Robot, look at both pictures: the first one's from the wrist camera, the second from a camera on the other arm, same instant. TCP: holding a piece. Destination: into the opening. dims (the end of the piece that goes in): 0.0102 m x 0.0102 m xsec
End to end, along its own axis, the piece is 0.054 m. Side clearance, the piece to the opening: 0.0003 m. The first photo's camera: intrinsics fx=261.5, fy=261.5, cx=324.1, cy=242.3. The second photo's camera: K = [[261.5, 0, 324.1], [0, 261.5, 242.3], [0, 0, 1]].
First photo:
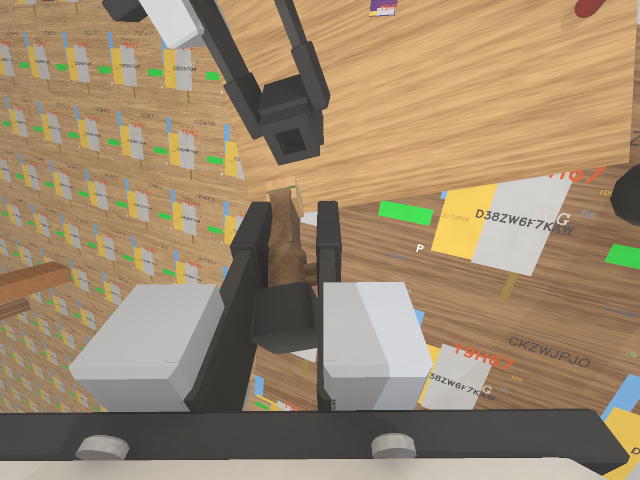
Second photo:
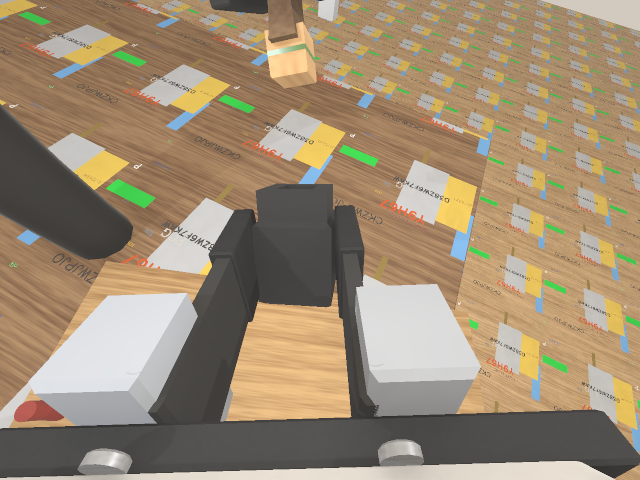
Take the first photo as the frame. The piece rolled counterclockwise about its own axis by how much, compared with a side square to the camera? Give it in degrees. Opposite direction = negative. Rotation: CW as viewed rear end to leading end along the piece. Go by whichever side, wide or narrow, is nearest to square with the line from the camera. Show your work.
Across its leading end, its midline runs from (272,191) to (297,186)
Square to the camera, that would run from (271,189) to (298,188)
So it's rolled about 16° counterclockwise
So: 16
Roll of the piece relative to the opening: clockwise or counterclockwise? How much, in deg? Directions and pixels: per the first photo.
clockwise, 5 degrees
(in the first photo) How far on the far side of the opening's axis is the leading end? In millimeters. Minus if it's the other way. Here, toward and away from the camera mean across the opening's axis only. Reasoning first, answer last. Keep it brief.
The first photo: leading end at (285,188), opening at (290,142)
The second photo: leading end at (295,80), opening at (298,187)
Let g be the gap along the axis, d the offset away from the first photo's camera, and s the offset to the right in the first photo
s ≈ -0.1 mm
In the first photo it looks 16.1 mm out along the axis: 0.56 g + 0.83 d = 16.1
In the second photo it looks 28.8 mm out along the axis: 0.99 g + 0.08 d + 0.07 s = 28.8
Solving: g = 29.1 mm, d = -0.2 mm
So: -0.2
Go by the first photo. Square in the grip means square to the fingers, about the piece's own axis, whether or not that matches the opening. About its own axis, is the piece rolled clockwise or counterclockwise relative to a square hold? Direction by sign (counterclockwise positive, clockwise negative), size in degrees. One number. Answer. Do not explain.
10
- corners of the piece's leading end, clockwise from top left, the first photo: (267,182), (294,175), (301,195), (276,200)
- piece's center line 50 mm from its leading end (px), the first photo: (290,325)
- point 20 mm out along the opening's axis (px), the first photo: (287,172)
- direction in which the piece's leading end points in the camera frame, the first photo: [-0.12, -0.81, 0.57]
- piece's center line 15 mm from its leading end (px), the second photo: (287,16)
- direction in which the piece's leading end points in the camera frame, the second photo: [0.10, 0.96, 0.26]
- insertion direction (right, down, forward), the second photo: [0.00, 0.95, 0.31]
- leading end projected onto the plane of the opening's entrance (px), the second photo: (298,187)
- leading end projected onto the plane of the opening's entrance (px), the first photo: (290,141)
